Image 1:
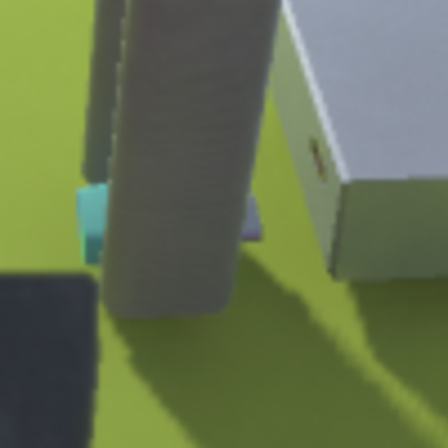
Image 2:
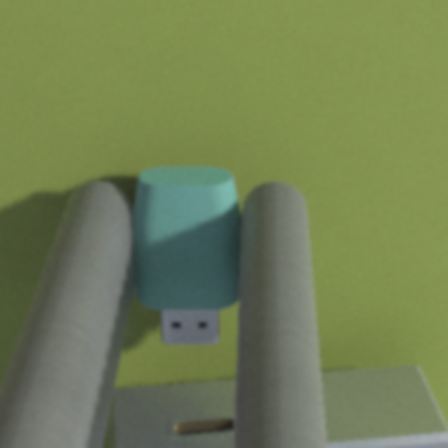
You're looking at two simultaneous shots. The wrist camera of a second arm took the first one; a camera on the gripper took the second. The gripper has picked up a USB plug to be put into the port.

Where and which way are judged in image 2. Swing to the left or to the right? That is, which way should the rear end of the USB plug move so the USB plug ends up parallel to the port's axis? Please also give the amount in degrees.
0°

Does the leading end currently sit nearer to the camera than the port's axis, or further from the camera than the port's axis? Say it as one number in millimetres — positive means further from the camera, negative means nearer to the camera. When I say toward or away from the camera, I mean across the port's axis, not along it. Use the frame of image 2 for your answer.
9.3

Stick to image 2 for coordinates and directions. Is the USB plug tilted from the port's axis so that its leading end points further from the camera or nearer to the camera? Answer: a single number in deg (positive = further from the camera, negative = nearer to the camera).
-1

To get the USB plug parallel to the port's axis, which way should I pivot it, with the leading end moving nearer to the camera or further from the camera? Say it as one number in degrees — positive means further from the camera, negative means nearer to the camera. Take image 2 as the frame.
1

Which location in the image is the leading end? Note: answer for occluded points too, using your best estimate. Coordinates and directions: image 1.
(257, 218)

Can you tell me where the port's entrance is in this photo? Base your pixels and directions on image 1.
(318, 158)

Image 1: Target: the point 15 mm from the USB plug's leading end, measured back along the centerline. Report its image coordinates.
(153, 223)

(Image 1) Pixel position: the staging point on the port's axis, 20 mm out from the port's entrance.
(177, 164)

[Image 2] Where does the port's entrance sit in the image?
(206, 426)

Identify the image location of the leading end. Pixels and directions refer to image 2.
(190, 340)

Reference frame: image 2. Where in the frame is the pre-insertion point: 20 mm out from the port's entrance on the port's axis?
(202, 301)

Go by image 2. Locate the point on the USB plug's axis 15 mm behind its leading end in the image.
(187, 245)

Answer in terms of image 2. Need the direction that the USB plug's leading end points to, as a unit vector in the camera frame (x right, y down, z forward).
[-0.01, 0.90, 0.44]

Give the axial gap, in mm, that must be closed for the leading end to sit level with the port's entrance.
8.0 mm

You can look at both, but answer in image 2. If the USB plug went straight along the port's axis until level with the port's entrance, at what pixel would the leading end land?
(192, 387)

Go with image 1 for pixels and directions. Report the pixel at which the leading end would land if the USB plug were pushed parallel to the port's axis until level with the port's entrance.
(312, 215)

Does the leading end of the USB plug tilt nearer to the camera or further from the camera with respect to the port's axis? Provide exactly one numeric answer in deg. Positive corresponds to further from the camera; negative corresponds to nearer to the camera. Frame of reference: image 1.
-1

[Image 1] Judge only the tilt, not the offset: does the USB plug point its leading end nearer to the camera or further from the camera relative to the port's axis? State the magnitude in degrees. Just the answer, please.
Nearer, 1°

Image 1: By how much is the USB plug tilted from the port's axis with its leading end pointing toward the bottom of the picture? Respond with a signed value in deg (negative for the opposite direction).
0
